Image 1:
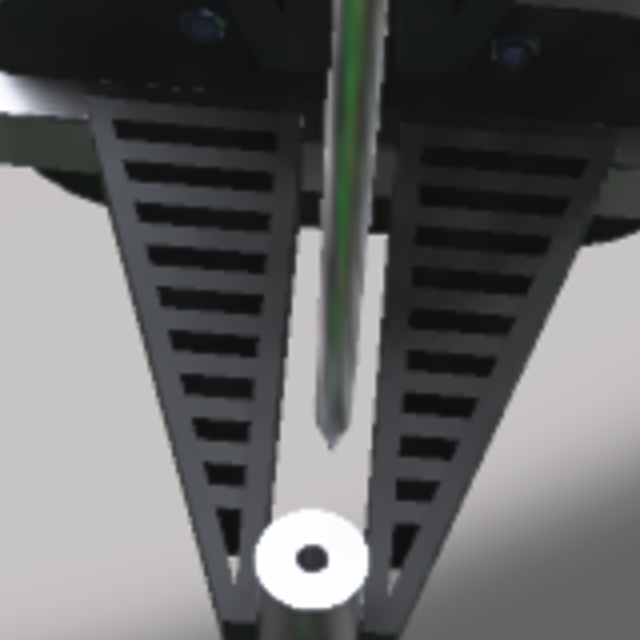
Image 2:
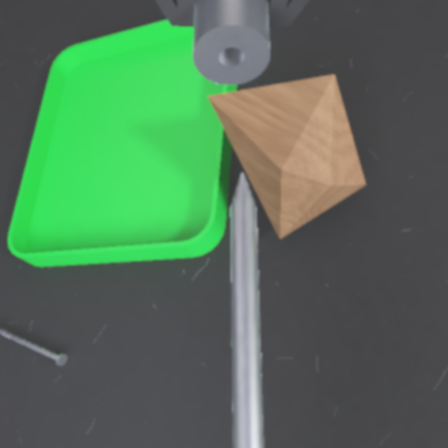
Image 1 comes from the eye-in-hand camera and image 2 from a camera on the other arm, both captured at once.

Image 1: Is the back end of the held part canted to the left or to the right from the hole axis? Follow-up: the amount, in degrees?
0.0°
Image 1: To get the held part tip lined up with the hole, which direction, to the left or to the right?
left
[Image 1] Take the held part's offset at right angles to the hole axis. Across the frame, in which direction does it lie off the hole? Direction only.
right
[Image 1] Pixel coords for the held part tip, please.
(331, 448)
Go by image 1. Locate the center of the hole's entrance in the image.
(312, 558)
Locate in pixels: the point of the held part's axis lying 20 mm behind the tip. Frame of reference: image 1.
(341, 293)
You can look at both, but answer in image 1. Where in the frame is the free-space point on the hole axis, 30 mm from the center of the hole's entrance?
(320, 373)
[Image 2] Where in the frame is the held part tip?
(242, 174)
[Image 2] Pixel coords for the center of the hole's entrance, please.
(231, 57)
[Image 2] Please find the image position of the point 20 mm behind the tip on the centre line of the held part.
(245, 328)
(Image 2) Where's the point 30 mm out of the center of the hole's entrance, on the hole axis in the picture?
(233, 251)
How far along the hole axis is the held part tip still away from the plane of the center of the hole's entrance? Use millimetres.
19.4 mm
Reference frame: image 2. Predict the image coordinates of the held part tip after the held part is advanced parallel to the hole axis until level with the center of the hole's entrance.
(240, 56)
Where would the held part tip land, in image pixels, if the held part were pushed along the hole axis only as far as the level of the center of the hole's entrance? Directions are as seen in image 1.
(324, 558)
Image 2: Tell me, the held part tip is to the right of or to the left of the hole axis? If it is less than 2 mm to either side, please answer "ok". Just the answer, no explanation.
ok
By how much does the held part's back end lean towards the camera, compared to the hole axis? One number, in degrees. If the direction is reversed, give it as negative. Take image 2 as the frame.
0.0
